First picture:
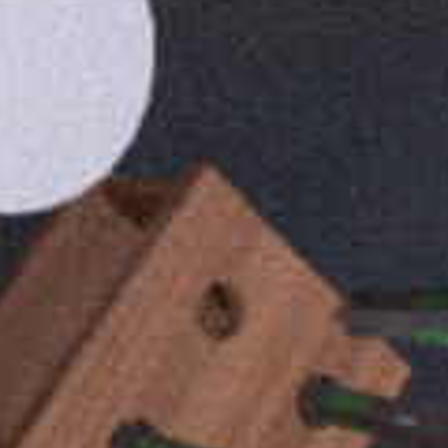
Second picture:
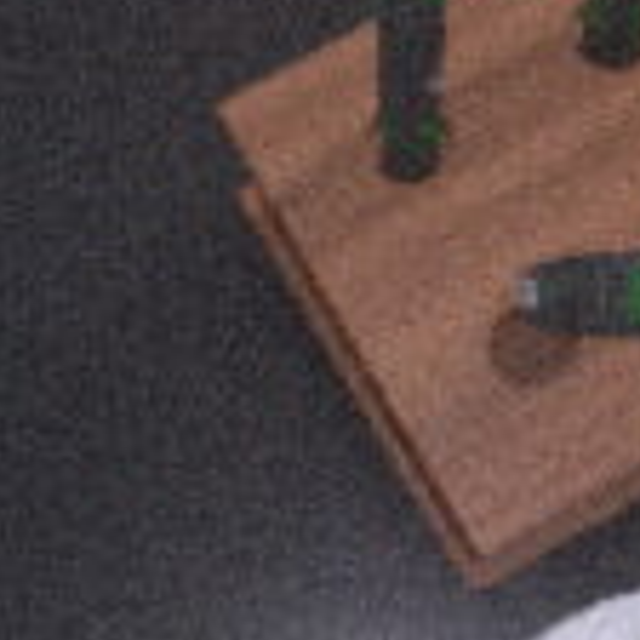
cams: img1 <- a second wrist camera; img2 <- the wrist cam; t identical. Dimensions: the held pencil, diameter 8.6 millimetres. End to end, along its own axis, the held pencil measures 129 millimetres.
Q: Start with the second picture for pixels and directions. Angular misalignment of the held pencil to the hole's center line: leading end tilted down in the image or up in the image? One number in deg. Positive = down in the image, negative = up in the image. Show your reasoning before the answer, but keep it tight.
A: Leading end at (506, 294)
30 mm back along its center line: (605, 294)
If it were straight, that would be at (520, 220)
The difference has a component of 66.1 px down in the image
At about 9.71 px/mm, that's 66.1 / 9.71 = 6.8 mm
Its back end leans asin(6.8 / 30) = 13° that way, so its leading end points up in the image
Final answer: -13
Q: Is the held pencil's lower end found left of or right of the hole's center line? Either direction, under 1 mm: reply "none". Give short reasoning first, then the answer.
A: Leading end at (506, 294), hole at (531, 345)
Gap along the axis ≈ 27.5 mm
Pushed straight in, it lands at (496, 348)
Its miss has a component of 34.6 px left
Scale that way ≈ 8.08 px/mm
Offset = 34.6 / 8.08 = 4.3 mm
Final answer: Left
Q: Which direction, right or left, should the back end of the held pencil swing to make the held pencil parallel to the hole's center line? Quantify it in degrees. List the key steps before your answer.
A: Leading end at (506, 294)
30 mm back along its center line: (605, 294)
If it were straight, that would be at (520, 220)
The difference has a component of 87.1 px right
At about 10.04 px/mm, that's 87.1 / 10.04 = 8.7 mm
Its back end leans asin(8.7 / 30) = 17° that way, so its leading end points left
Final answer: Left, 17 degrees
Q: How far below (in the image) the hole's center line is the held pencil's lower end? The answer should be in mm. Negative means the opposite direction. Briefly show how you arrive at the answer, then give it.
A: Leading end at (506, 294), hole at (531, 345)
Gap along the axis ≈ 27.5 mm
Pushed straight in, it lands at (496, 348)
Its miss has a component of 4.3 px down in the image
Scale that way ≈ 7.89 px/mm
Offset = 4.3 / 7.89 = 0.5 mm
Final answer: 0.5
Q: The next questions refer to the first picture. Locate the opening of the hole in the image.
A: (221, 311)
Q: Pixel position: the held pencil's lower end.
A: (332, 315)
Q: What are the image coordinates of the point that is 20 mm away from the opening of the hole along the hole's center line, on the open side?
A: (287, 323)
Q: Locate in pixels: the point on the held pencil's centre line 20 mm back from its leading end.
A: (374, 315)
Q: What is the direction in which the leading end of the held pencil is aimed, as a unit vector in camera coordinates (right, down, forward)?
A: [-0.38, 0.00, 0.92]
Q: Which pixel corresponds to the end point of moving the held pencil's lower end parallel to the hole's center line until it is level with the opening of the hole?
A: (238, 299)
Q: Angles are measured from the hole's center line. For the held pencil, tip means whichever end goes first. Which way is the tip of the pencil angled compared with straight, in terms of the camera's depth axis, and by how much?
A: Away from the camera, 21°
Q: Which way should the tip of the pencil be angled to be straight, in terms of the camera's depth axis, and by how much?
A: Toward the camera, 21°
